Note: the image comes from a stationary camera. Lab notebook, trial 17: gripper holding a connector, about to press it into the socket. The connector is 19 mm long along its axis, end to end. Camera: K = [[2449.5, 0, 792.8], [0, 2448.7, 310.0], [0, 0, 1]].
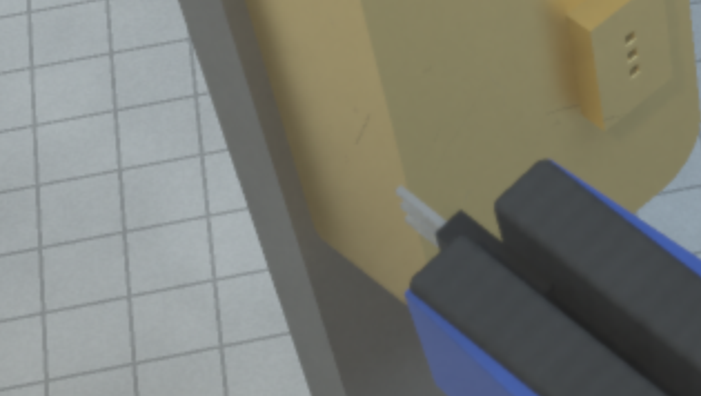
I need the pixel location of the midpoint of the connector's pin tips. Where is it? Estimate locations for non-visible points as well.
(403, 203)
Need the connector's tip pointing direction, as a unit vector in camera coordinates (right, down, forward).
[-0.75, -0.57, 0.34]
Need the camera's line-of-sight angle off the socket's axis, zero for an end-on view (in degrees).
58
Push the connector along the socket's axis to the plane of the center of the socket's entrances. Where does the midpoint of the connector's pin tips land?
(378, 184)
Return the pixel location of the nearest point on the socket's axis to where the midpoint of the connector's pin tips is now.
(657, 71)
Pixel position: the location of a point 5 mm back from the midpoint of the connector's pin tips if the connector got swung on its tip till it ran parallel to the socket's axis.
(438, 230)
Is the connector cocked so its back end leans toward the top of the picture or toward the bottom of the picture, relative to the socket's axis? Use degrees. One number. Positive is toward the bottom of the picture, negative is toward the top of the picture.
2
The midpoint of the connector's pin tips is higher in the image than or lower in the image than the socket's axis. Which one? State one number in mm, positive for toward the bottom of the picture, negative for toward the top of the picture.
25.6
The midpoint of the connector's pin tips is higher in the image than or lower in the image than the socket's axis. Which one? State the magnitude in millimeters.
25.6 mm lower
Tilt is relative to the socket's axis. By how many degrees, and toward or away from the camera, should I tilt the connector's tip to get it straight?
6 degrees, away from the camera.
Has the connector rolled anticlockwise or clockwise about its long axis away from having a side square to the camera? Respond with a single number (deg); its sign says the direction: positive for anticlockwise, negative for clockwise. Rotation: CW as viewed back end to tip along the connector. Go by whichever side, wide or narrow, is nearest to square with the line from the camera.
-17
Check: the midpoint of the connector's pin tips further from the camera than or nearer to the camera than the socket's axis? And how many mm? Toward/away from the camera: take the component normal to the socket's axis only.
24.1 mm nearer
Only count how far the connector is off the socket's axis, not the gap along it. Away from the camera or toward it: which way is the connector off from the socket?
toward
